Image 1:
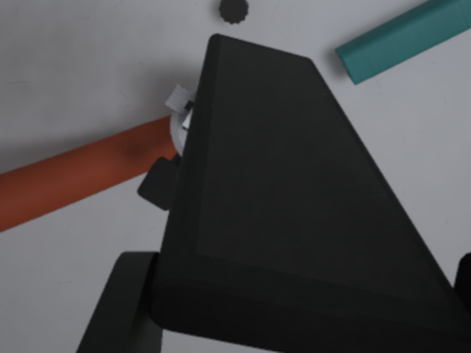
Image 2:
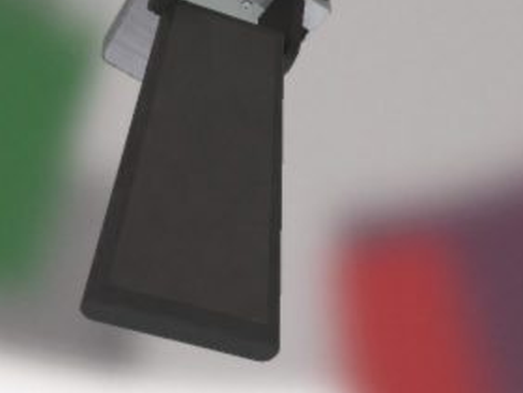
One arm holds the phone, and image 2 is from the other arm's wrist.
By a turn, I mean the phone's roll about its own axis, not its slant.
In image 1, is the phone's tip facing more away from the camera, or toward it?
away
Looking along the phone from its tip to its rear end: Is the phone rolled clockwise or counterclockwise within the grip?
counterclockwise
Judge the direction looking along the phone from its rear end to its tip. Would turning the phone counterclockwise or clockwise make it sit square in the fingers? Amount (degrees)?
counterclockwise, 15°
